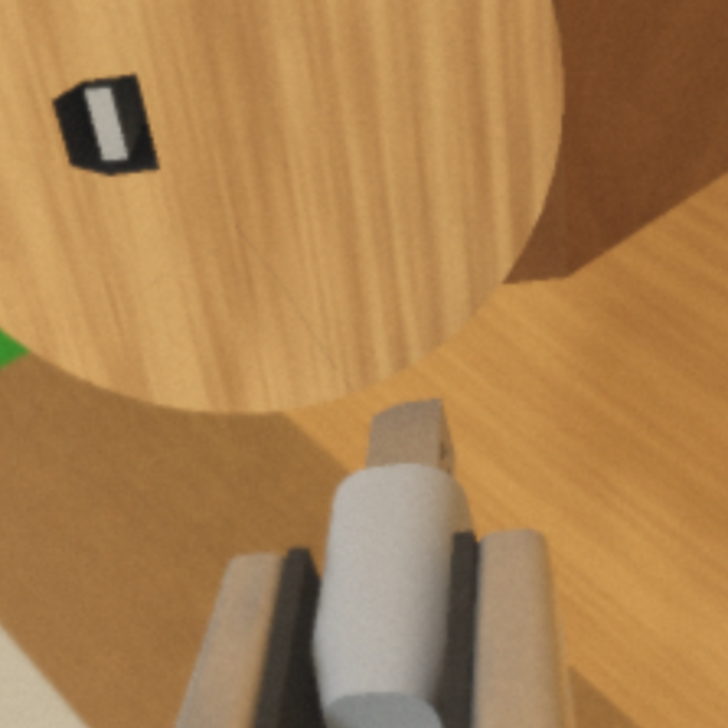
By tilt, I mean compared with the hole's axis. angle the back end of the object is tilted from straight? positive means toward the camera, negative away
-6.3°
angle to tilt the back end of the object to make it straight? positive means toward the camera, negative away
+6.3°
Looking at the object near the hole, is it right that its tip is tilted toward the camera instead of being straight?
Yes
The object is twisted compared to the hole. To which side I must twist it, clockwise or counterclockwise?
Clockwise
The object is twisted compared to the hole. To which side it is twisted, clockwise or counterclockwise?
Counterclockwise
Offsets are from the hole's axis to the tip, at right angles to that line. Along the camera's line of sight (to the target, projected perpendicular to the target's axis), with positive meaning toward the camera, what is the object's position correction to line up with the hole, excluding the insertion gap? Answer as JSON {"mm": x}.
{"mm": 25}
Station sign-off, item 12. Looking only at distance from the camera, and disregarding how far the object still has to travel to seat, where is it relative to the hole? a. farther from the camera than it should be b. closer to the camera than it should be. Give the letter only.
a
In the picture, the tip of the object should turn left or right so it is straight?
left
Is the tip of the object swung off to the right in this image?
Yes.
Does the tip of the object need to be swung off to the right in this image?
No.
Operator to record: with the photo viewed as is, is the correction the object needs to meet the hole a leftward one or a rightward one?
Leftward
